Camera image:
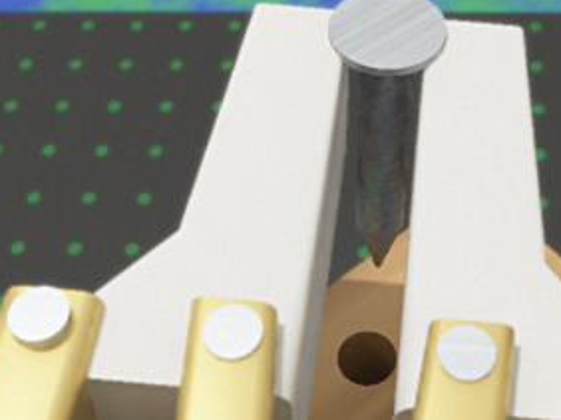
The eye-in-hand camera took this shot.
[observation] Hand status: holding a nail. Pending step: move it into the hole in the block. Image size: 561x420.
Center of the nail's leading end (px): [378, 264]
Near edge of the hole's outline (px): [365, 385]
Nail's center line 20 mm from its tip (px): [382, 152]
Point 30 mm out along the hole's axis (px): [374, 206]
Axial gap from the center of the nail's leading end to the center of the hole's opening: 10.4 mm
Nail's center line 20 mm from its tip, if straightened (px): [383, 158]
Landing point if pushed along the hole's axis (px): [375, 313]
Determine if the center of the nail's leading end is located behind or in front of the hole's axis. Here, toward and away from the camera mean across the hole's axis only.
Behind
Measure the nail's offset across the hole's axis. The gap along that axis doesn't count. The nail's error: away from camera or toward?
Away from the camera.
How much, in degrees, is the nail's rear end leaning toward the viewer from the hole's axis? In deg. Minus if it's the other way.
-2.2
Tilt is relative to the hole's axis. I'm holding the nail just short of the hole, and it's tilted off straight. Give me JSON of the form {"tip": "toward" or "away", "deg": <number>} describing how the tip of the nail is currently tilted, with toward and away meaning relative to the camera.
{"tip": "toward", "deg": 2.2}
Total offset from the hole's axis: 6.3 mm
